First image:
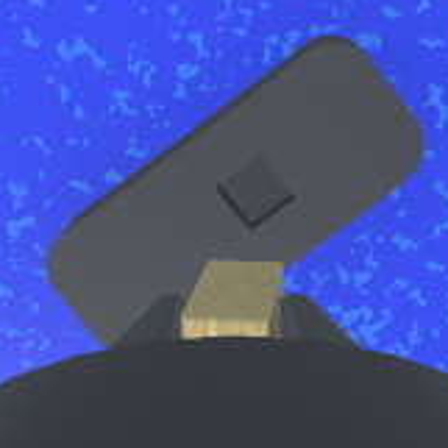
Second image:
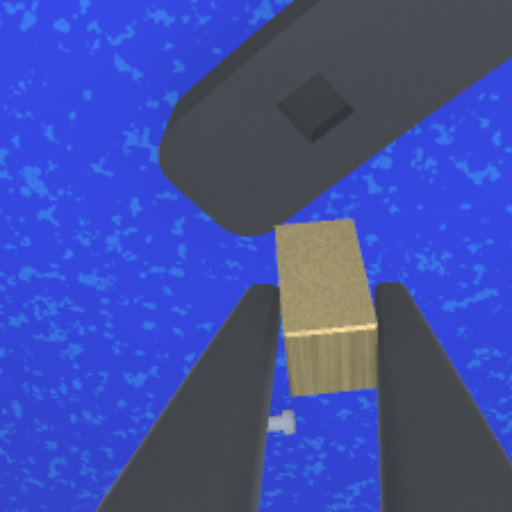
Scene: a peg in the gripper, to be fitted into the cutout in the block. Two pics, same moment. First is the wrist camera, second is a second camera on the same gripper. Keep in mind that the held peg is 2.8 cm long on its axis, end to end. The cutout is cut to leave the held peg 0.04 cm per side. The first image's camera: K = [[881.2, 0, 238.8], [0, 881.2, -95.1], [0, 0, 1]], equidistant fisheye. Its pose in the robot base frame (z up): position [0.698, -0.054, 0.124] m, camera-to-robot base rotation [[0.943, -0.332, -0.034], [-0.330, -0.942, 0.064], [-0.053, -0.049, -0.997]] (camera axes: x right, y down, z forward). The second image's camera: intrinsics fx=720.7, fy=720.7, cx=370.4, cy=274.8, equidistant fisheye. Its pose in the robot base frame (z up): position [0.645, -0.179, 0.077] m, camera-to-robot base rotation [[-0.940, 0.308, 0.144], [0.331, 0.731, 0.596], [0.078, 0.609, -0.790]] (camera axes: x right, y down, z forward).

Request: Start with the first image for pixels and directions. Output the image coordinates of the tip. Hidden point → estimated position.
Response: [246, 294]
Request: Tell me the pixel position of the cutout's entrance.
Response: [255, 193]
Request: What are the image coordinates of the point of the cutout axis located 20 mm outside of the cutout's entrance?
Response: [252, 217]
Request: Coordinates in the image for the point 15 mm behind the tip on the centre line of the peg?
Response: [235, 327]
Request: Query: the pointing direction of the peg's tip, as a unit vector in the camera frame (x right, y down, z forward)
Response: [0.12, 0.07, 0.99]
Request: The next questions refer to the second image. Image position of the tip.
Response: [315, 251]
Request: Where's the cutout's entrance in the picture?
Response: [315, 108]
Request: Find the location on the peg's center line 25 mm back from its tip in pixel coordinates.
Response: [330, 351]
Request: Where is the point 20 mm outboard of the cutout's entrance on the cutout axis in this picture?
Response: [316, 144]
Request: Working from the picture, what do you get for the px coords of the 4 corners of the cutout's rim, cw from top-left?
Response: [275, 106], [318, 71], [354, 111], [312, 144]
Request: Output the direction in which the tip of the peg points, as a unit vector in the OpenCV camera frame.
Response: [-0.15, -0.62, 0.77]
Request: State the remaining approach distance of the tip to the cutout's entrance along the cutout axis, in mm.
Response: 63.2 mm
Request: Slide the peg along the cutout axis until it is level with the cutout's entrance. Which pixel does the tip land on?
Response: [312, 104]
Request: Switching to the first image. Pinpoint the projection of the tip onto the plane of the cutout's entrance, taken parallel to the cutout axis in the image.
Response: [258, 198]
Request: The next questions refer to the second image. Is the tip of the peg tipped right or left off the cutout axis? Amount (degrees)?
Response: Left, 4.1°
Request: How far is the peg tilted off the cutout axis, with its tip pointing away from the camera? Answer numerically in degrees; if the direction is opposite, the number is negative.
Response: -0.9
